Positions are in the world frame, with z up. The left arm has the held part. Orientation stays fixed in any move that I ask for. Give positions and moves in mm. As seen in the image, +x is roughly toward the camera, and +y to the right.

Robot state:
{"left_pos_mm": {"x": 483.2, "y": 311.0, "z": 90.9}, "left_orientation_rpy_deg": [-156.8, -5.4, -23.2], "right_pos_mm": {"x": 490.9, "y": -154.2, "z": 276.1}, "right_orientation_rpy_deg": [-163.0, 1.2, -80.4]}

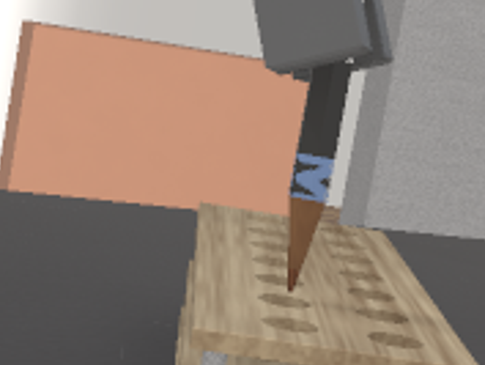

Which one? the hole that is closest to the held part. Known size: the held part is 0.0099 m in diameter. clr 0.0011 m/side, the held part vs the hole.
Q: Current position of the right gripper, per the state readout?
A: {"x": 490.9, "y": -154.2, "z": 276.1}
